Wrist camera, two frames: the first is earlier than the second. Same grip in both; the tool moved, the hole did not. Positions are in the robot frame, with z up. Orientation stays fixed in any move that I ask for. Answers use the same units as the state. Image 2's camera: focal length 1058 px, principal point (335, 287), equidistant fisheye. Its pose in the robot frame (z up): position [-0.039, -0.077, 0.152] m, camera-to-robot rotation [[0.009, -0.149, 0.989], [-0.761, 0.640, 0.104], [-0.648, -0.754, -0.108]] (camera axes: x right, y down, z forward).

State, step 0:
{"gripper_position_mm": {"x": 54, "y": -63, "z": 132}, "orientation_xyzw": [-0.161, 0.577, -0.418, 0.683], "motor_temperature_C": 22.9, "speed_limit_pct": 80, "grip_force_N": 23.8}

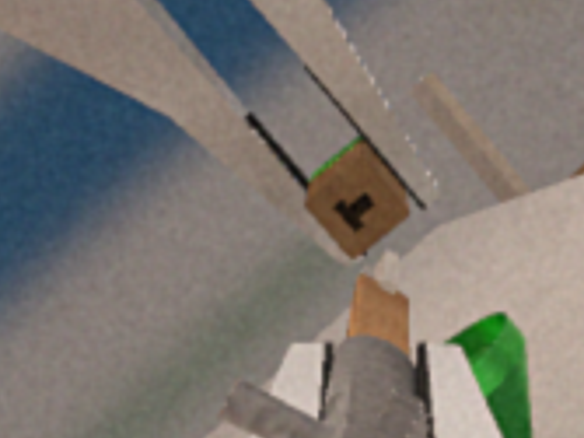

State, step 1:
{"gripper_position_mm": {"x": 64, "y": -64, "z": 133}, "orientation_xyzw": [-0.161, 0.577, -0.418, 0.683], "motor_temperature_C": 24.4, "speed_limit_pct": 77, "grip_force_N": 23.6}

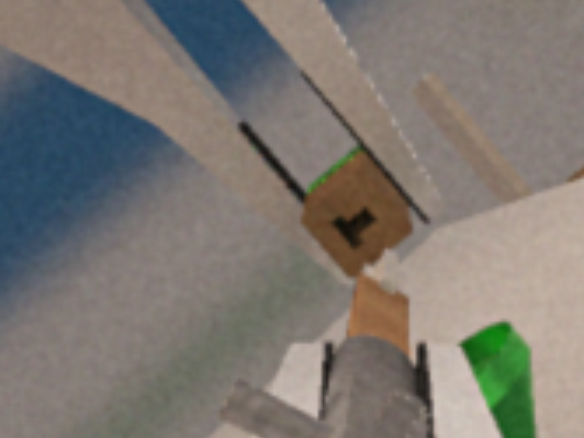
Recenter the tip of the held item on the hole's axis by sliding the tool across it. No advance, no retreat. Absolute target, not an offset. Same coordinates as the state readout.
{"x": 63, "y": -65, "z": 140}
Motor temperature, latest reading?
24.4 C
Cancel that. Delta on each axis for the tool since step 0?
{"x": 10, "y": -1, "z": 1}
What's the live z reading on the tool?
133 mm
